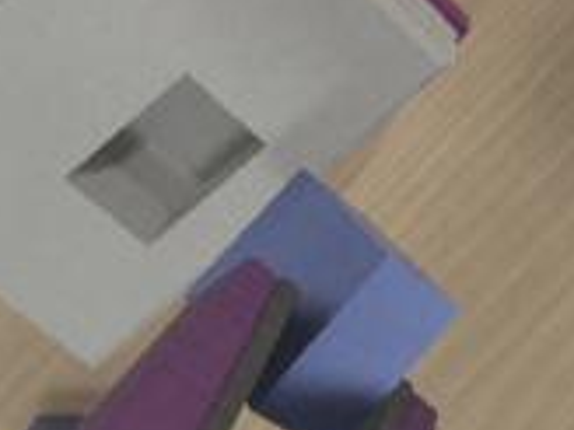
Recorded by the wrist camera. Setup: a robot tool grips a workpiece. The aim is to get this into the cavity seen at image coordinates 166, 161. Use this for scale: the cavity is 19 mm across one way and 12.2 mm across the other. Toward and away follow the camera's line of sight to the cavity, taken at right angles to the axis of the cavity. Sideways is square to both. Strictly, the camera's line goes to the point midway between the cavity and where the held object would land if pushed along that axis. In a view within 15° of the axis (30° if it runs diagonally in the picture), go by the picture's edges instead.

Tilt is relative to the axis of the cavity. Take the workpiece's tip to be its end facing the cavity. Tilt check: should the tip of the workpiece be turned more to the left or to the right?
right
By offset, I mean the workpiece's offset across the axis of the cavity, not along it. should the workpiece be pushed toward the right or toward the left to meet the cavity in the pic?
toward the left
